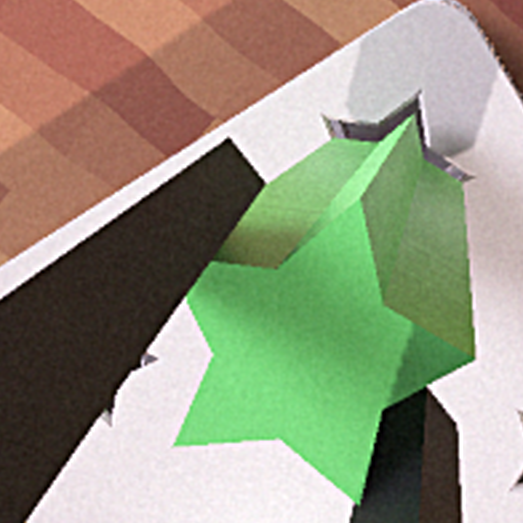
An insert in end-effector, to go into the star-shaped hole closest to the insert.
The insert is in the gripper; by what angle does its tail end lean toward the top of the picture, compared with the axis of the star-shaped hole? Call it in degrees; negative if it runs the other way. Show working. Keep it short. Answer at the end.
Tip at (391, 181)
50 mm back along its center line: (371, 221)
If it were straight, that would be at (367, 246)
The difference has a component of 24.6 px toward the top of the picture
At about 5.64 px/mm, that's 24.6 / 5.64 = 4.4 mm
Its tail end leans asin(4.4 / 50) = 5° that way, so its tip points toward the bottom of the picture
So: 5
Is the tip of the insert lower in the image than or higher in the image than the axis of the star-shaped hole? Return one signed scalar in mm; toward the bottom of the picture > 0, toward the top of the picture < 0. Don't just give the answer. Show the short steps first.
Tip at (391, 181), star-shaped hole at (389, 170)
Gap along the axis ≈ 6.9 mm
Pushed straight in, it lands at (393, 174)
Its miss has a component of 4.5 px toward the bottom of the picture
Scale that way ≈ 4.26 px/mm
Offset = 4.5 / 4.26 = 1.1 mm
So: 1.1
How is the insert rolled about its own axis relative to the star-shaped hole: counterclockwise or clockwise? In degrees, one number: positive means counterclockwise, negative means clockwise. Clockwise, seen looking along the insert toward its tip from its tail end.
3
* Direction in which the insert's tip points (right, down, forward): [-0.02, -0.20, 0.98]
